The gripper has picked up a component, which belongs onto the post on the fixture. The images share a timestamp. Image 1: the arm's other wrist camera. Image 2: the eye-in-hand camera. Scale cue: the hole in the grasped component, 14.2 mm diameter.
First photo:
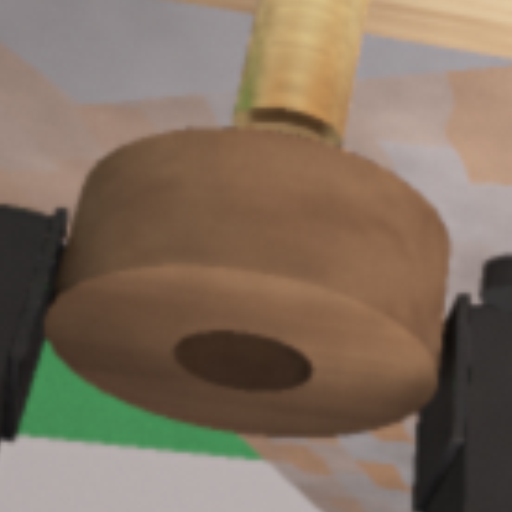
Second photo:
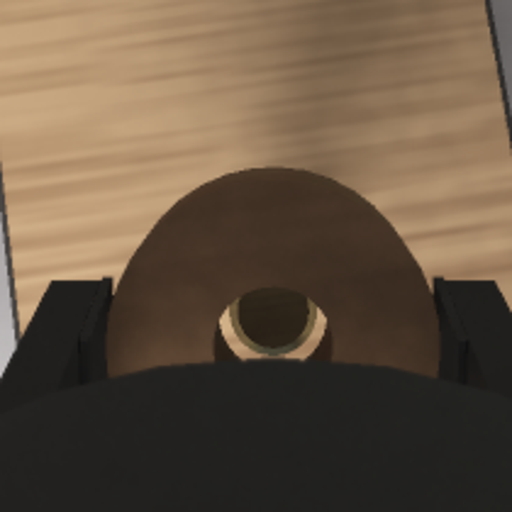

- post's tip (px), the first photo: (285, 142)
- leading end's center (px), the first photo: (267, 232)
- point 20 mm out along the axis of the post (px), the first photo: (251, 314)
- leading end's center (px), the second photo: (273, 316)
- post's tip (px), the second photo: (273, 311)
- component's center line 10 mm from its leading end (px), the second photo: (273, 335)
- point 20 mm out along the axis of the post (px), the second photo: (273, 322)
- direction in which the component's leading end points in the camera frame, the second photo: [0.00, -0.02, 1.00]
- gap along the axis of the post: 11 mm
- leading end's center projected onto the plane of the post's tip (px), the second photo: (273, 310)
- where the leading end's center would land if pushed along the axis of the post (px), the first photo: (285, 143)
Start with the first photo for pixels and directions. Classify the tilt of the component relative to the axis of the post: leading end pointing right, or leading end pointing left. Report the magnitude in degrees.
left, 0.6°
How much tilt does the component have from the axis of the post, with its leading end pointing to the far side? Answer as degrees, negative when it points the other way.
+9.3
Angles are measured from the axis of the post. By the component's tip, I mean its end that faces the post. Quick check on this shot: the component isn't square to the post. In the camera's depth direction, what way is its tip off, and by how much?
Away from the camera, 9.3°
